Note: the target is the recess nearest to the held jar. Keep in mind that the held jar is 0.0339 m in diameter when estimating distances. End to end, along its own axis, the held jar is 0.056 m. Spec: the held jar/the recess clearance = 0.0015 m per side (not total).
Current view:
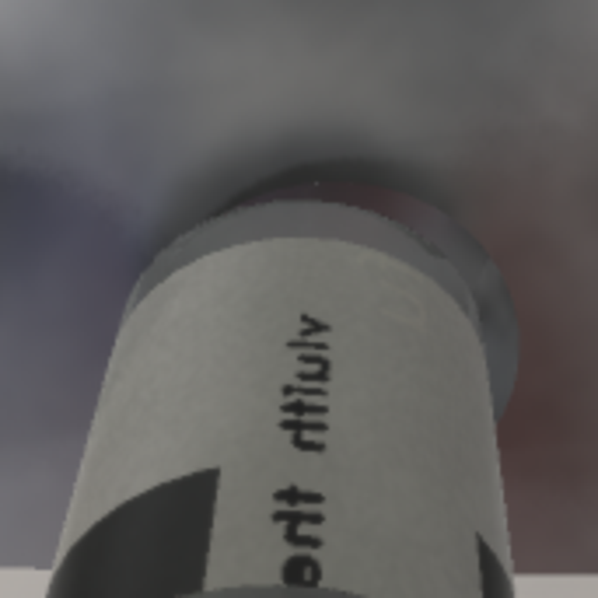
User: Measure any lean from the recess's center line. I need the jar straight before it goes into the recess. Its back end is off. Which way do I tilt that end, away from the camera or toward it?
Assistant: Toward the camera.
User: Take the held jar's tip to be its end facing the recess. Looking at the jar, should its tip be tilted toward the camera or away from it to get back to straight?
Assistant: away
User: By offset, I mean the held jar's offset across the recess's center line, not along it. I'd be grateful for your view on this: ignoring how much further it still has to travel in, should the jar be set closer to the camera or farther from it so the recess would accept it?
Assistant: farther
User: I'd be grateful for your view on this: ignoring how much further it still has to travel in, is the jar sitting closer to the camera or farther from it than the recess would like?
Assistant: closer
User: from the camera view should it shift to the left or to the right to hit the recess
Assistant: to the right
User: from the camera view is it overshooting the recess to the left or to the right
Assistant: to the left
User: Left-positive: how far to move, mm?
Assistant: -2.9 mm
